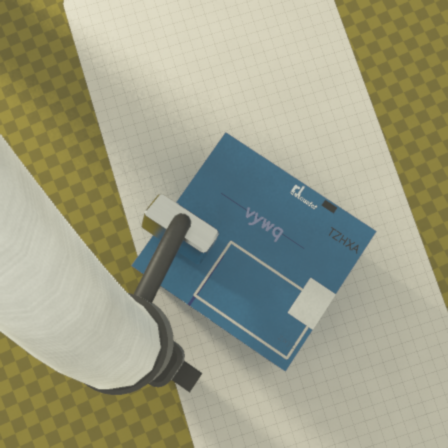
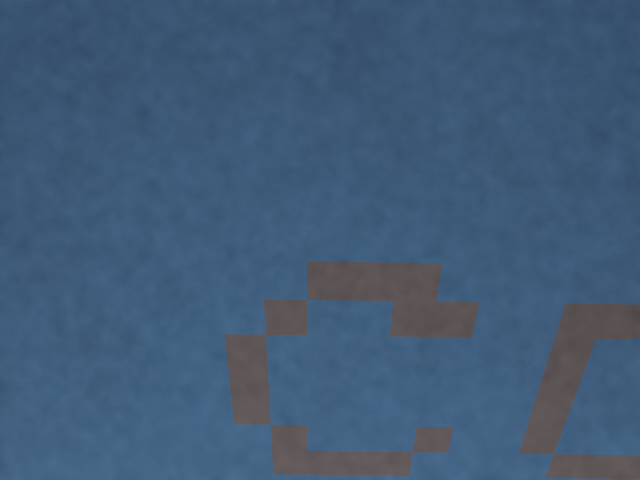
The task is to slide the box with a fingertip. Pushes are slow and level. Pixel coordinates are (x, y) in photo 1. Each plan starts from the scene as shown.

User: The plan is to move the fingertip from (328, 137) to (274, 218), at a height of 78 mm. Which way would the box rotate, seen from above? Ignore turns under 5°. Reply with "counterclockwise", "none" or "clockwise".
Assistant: none

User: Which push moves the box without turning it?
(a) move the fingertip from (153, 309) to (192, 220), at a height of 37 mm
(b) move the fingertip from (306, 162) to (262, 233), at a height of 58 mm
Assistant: (b)

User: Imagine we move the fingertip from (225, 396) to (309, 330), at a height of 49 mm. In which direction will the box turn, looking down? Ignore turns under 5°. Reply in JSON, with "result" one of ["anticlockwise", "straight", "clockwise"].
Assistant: {"result": "anticlockwise"}

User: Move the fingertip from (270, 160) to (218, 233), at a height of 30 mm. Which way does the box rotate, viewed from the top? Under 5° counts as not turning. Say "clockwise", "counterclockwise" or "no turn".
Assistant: counterclockwise
